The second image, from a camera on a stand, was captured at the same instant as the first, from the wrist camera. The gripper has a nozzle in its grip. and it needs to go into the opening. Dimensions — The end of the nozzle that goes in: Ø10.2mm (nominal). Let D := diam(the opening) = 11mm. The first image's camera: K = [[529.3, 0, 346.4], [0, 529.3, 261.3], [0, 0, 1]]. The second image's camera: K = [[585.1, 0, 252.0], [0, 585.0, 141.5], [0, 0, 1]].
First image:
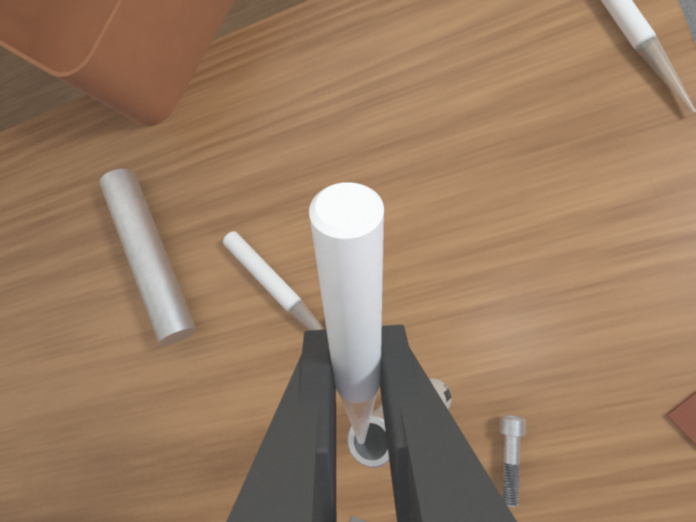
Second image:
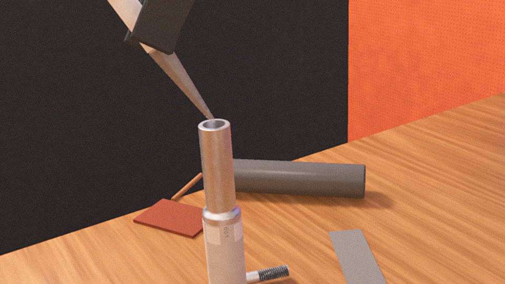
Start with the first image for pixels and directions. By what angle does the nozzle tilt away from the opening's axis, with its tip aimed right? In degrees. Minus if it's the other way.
-13

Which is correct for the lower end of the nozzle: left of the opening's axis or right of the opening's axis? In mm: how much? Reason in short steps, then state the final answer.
Tip at (361, 440), opening at (370, 441)
Gap along the axis ≈ 1.7 mm
Pushed straight in, it lands at (362, 439)
Its miss has a component of 8.1 px left
Scale that way ≈ 3.17 px/mm
Offset = 8.1 / 3.17 = 2.6 mm
=> 2.6 mm left

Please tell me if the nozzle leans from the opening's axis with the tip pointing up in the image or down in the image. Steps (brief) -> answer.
Tip at (361, 440)
50 mm back along its center line: (356, 369)
If it were straight, that would be at (296, 484)
The difference has a component of 111.5 px up in the image
At about 4.7 px/mm, that's 111.5 / 4.7 = 23.7 mm
Its tail end leans asin(23.7 / 50) = 28° that way, so its tip points down in the image
=> Down

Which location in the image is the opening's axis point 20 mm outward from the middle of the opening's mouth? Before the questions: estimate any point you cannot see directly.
(351, 455)

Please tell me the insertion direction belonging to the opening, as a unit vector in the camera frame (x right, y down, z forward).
[0.30, 0.13, 0.94]

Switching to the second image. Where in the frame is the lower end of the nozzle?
(214, 122)

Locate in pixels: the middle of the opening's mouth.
(213, 124)

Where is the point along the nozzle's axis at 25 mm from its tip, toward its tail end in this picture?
(182, 79)

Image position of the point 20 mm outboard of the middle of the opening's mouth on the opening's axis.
(210, 83)

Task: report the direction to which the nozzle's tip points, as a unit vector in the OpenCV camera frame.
[0.57, 0.78, 0.26]

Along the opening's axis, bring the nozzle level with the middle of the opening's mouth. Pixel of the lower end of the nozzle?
(214, 126)

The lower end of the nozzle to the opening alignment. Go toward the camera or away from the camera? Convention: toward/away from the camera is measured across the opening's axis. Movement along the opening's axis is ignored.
Away

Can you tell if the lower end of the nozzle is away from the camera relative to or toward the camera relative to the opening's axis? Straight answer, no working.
Toward
